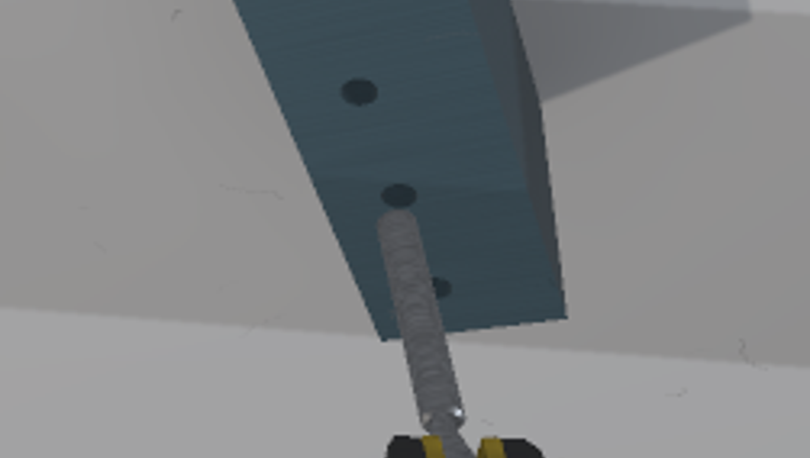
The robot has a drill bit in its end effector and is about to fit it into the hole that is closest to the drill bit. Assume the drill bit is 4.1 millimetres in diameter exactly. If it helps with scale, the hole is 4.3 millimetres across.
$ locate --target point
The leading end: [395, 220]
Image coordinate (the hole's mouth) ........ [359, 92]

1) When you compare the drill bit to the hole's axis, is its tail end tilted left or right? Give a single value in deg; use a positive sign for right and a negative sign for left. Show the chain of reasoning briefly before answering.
Leading end at [395, 220]
20 mm back along its center line: [431, 370]
If it were straight, that would be at [399, 378]
The difference has a component of 31.7 px right
At about 10.79 px/mm, that's 31.7 / 10.79 = 2.9 mm
Its tail end leans asin(2.9 / 20) = 8° that way, so its leading end points left
Final answer: 8
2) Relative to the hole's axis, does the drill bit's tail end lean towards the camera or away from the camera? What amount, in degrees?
Towards, 3 degrees
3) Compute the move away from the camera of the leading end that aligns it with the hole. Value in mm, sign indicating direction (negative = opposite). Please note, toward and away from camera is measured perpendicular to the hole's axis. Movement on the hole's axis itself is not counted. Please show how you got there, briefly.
Leading end at [395, 220], hole at [359, 92]
Gap along the axis ≈ 20.5 mm
Pushed straight in, it lands at [392, 86]
Its miss has a component of 6.2 px towards the camera
Scale that way ≈ 6.22 px/mm
Offset = 6.2 / 6.22 = 1.0 mm
Final answer: 1.0
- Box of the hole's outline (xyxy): [340, 79, 378, 105]
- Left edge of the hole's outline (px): [340, 92]
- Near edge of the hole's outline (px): [358, 78]
